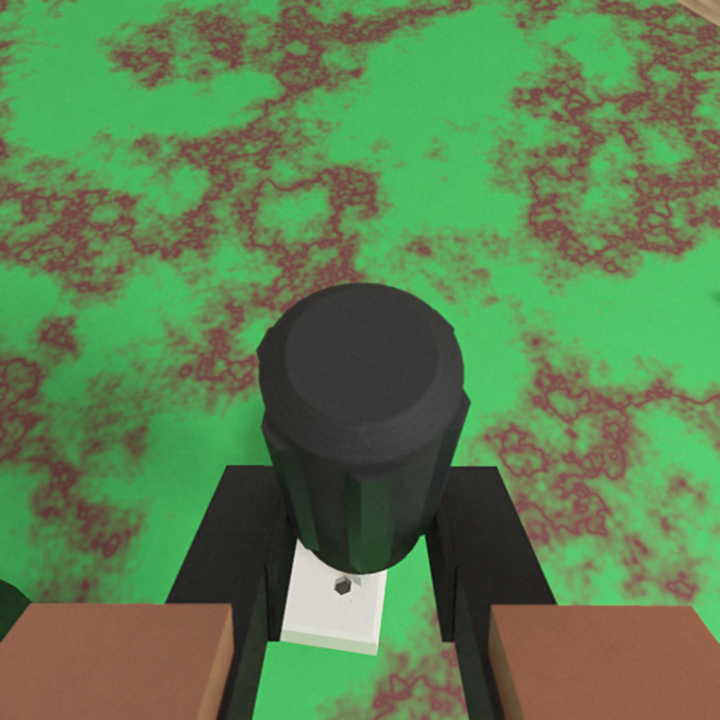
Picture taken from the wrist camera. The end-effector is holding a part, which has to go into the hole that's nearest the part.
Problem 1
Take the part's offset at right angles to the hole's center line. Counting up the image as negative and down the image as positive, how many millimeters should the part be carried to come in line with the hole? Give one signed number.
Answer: +1.2 mm
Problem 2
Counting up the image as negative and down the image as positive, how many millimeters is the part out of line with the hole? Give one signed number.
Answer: -1.2 mm
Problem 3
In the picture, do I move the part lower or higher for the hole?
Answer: Move it lower in the picture.
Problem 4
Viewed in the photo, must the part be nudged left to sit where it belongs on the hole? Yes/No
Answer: Yes
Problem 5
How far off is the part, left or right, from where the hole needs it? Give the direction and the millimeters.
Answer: 4.4 mm right
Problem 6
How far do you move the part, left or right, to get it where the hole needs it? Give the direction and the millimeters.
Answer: 4.4 mm left
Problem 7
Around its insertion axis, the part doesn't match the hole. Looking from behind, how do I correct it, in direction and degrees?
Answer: Clockwise by 8°
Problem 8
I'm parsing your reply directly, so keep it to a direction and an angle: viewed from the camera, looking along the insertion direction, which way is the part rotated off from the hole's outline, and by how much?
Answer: counterclockwise 8°
